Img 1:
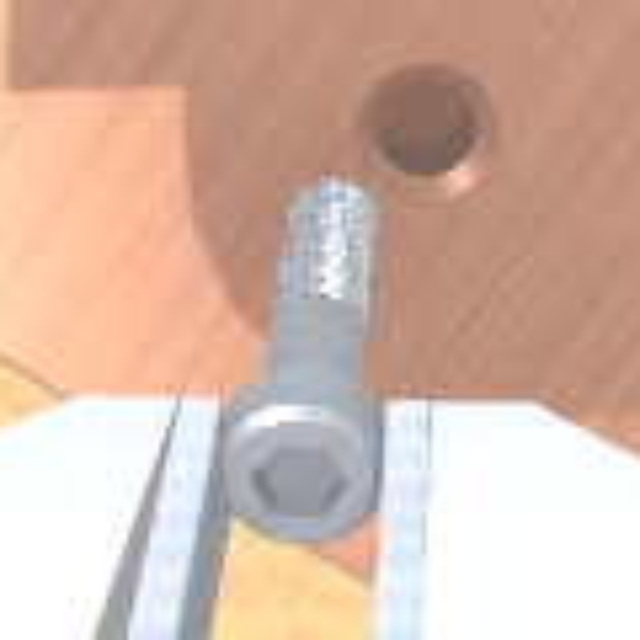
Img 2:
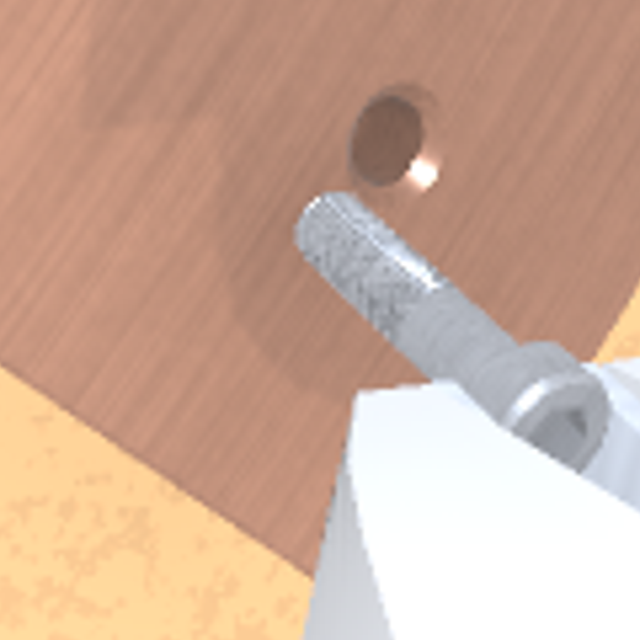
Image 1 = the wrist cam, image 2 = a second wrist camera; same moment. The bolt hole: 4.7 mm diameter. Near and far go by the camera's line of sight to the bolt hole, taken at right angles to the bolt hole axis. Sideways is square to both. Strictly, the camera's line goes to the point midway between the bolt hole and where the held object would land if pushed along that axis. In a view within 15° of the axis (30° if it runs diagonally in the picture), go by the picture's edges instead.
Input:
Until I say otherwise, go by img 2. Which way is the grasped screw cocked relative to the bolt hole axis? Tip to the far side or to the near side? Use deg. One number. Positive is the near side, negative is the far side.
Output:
-1

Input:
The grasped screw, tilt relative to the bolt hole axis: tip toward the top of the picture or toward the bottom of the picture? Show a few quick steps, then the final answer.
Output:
Tip at x=327, y=225
20 mm back along its center line: x=528, y=414
If it were straight, that would be at x=570, y=338
The difference has a component of 86.9 px toward the bottom of the picture
At about 23.7 px/mm, that's 86.9 / 23.7 = 3.7 mm
Its tail end leans asin(3.7 / 20) = 11° that way, so its tip points toward the top of the picture
So: Up

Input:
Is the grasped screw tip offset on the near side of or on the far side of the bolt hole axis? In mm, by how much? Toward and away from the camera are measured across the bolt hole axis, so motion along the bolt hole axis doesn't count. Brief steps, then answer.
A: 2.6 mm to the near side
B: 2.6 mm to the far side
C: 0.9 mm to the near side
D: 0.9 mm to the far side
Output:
Img 2: tip at x=327, y=225, bolt hole at x=397, y=145
Img 1: tip at x=333, y=215, bolt hole at x=427, y=132
Let g be the gap along the axis, d the offset away from img 2's camera, and s the offset downward in img 2
s ≈ 5.1 mm
In img 2 it looks -1.9 mm out along the axis: 0.62 g + 0.79 d - 0.03 s = -1.9
In img 1 it looks -5.1 mm across the axis (right is positive): 0.81 d - 0.58 s = -5.1
Solving: g = 0.6 mm, d = -2.6 mm
So: A

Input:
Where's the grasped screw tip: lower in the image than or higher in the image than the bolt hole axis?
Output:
Lower
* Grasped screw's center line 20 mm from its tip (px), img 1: x=303, y=447
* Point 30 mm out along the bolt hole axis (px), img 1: x=485, y=360
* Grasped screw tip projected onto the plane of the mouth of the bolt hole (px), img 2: x=322, y=223
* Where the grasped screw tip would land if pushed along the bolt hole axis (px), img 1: x=333, y=212
